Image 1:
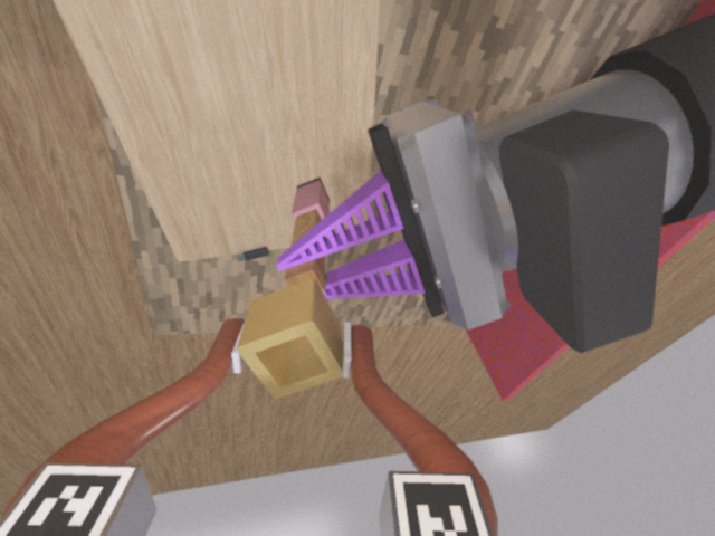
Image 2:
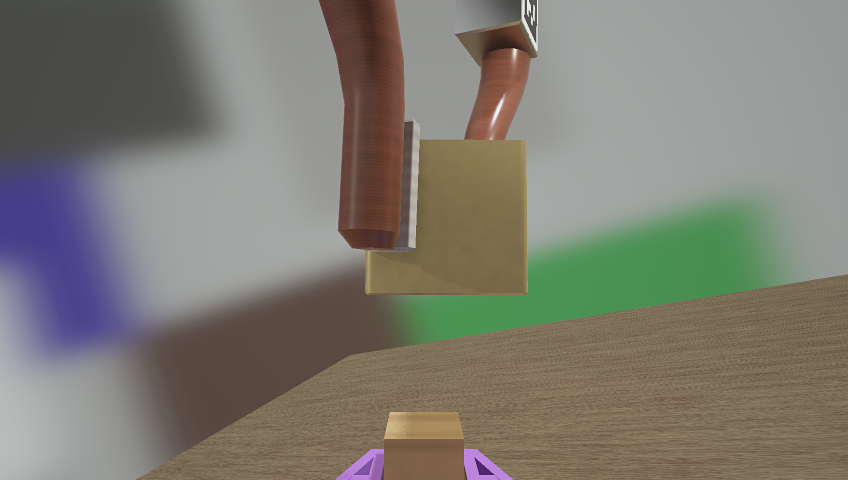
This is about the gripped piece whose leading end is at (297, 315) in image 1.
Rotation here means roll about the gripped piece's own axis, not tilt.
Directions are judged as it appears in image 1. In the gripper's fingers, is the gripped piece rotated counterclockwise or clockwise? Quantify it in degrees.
Counterclockwise, 26 degrees

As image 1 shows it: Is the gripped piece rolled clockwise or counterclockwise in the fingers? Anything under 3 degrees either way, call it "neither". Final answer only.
Counterclockwise

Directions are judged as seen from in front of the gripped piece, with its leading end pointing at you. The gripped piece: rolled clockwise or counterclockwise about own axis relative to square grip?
Clockwise
